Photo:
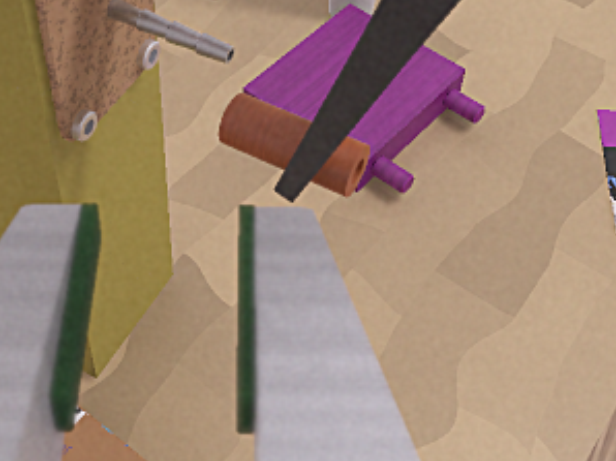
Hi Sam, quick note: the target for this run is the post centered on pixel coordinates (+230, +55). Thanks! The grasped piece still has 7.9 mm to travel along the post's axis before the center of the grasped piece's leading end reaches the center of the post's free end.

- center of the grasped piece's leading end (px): (231, 117)
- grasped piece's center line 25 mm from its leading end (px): (352, 169)
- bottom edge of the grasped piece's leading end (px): (221, 142)
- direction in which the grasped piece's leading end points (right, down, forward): [-0.87, -0.38, 0.32]
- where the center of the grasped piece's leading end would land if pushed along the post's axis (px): (194, 102)

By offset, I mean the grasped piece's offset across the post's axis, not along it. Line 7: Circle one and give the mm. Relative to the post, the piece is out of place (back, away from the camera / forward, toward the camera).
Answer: Forward, toward the camera, 7.9 mm

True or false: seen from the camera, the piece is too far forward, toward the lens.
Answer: True

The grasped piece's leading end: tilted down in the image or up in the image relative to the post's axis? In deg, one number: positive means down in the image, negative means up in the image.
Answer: 0
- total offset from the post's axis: 13.5 mm
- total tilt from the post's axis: 0°
